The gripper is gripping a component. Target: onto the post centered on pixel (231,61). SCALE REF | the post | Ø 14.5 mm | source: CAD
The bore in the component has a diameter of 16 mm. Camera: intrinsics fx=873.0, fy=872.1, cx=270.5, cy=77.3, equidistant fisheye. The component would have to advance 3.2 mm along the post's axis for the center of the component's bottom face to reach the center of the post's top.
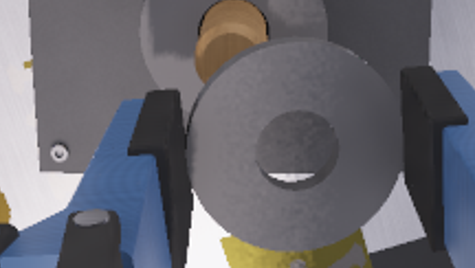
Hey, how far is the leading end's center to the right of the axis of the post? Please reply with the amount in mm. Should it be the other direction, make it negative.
+11.2

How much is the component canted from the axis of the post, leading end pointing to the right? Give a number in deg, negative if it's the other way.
-6

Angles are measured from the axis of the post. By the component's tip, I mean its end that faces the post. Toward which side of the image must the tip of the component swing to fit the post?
Right

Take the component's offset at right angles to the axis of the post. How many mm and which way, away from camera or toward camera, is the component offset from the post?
16.0 mm away from the camera.

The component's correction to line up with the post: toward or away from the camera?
Toward
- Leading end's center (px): (293,142)
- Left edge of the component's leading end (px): (185,151)
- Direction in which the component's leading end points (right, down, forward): [-0.13, -0.24, 0.96]
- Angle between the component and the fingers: 7°
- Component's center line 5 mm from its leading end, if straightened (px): (294,151)
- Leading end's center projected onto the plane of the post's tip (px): (292,137)
